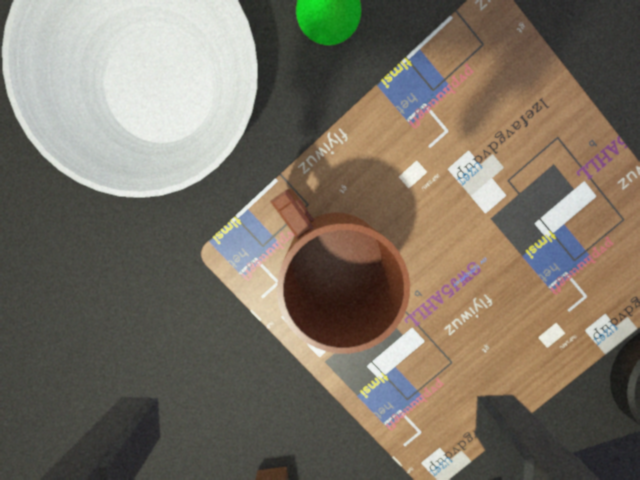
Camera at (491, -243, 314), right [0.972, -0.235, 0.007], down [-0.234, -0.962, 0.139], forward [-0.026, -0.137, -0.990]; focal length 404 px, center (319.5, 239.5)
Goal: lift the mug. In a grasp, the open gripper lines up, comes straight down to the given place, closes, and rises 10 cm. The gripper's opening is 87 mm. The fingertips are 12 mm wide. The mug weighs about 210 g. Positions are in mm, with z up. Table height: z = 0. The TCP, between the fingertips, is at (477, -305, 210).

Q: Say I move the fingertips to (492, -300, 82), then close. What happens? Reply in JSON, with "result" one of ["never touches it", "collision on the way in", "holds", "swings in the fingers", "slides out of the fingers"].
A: {"result": "holds"}

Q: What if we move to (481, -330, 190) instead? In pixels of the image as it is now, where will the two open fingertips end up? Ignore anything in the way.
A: (216, 446) and (477, 444)

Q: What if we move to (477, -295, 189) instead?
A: (175, 352) and (444, 350)

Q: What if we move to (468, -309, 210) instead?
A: (134, 436) and (447, 434)
